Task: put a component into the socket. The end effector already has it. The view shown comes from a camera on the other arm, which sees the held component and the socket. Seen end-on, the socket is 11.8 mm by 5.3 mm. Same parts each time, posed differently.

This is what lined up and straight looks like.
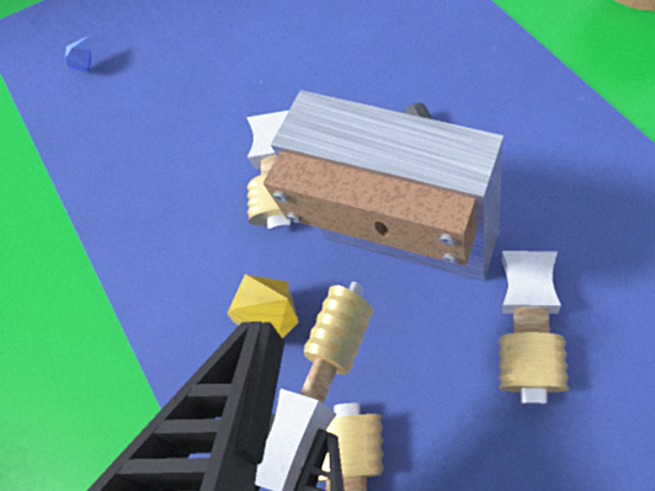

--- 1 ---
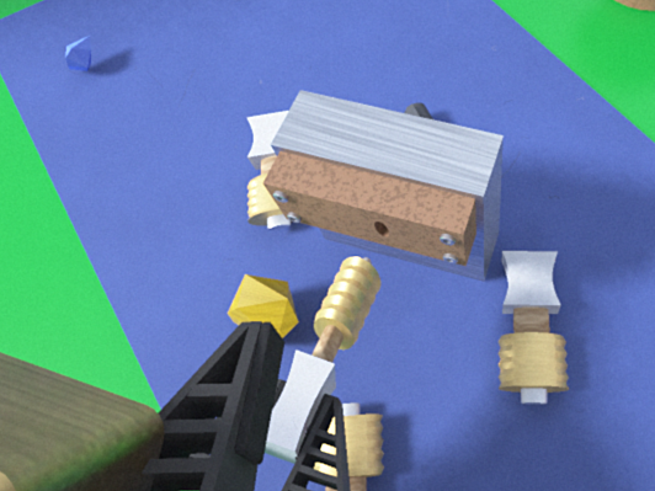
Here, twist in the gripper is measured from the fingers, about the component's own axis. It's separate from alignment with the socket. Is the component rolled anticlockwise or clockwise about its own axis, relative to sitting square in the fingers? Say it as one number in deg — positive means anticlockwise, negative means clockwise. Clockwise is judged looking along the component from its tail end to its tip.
-10.0
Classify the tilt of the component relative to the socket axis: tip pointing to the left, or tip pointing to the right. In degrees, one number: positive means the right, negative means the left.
2.7
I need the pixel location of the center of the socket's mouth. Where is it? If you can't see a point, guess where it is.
[381, 229]

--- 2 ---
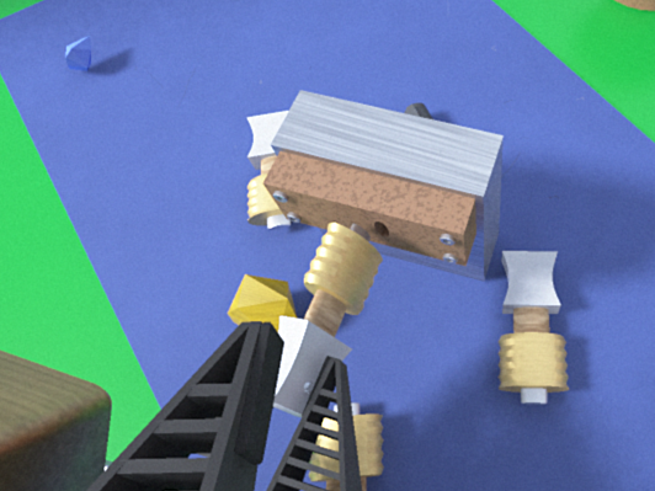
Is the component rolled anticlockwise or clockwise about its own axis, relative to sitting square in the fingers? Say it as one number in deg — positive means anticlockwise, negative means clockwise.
18.3
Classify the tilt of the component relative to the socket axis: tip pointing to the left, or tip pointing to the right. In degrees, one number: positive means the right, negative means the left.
0.2
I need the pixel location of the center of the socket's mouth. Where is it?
[381, 229]

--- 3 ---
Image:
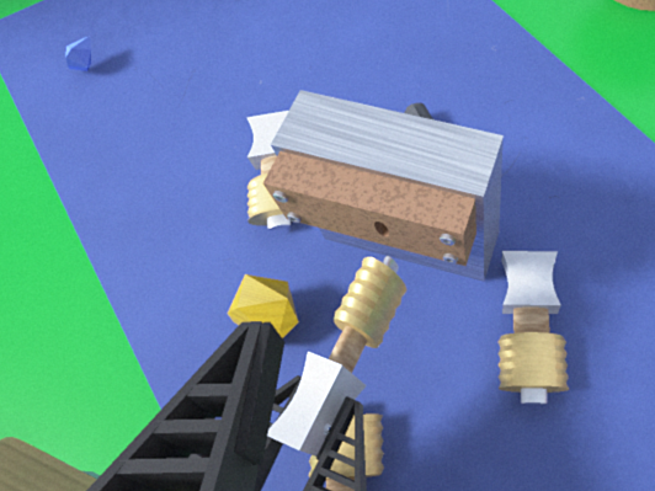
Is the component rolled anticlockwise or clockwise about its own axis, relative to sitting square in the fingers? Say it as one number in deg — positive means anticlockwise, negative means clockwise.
10.5
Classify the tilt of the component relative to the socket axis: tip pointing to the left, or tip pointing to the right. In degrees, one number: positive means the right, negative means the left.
5.1
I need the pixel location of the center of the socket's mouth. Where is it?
[381, 229]

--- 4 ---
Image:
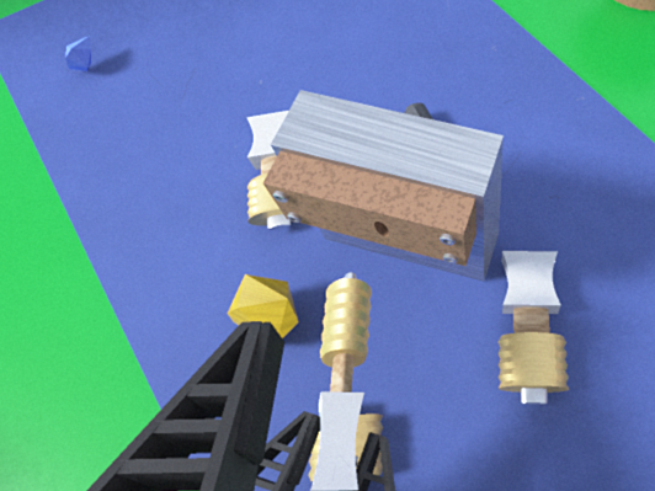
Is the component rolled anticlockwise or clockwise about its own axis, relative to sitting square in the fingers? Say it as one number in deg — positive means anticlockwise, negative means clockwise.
-16.4
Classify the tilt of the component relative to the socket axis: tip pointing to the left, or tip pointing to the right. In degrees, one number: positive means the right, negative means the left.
-16.8
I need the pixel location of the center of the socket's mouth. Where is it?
[381, 229]

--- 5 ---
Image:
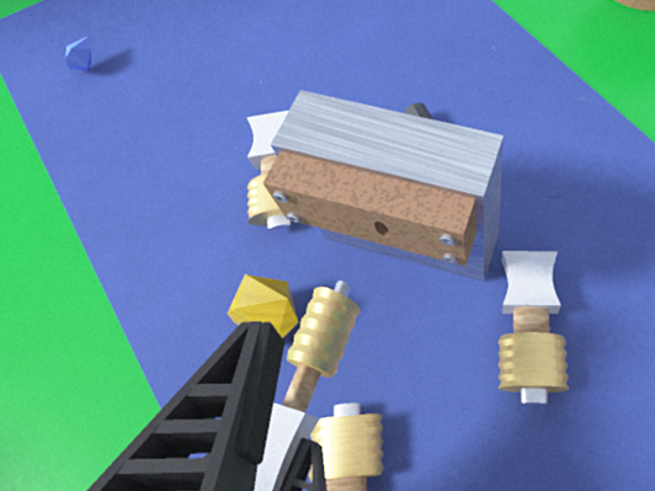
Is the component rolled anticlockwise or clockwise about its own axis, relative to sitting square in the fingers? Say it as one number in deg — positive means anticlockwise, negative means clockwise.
-6.5
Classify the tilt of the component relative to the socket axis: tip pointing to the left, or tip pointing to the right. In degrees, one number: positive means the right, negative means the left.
-0.8
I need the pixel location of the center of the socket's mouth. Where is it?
[381, 229]

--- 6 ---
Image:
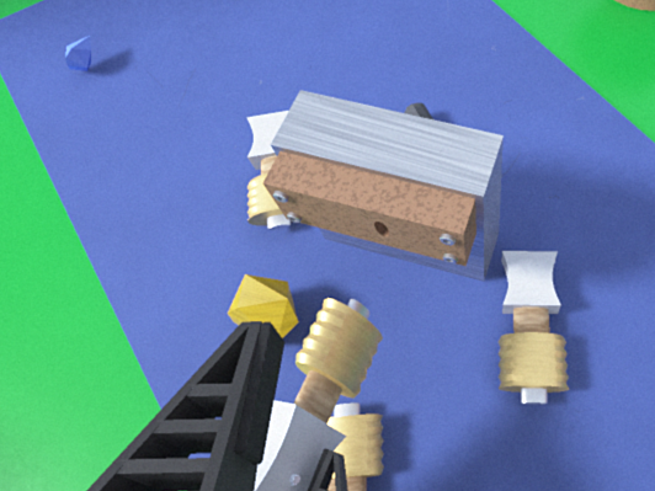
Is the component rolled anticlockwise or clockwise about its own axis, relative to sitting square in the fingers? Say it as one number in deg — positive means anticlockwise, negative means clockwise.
29.2
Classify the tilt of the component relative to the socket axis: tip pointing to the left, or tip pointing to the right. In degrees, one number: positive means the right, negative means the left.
3.0
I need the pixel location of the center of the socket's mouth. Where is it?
[381, 229]

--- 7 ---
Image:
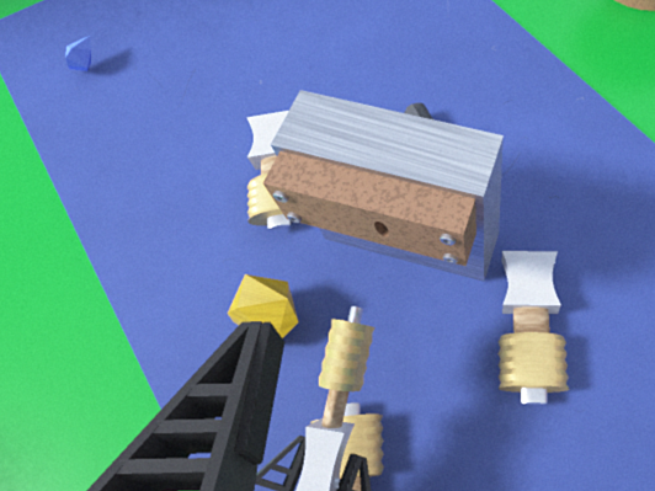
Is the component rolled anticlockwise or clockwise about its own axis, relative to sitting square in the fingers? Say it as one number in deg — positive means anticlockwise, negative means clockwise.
13.9
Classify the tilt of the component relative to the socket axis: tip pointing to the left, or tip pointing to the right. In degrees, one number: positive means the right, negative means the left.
-9.9
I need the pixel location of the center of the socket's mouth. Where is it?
[381, 229]
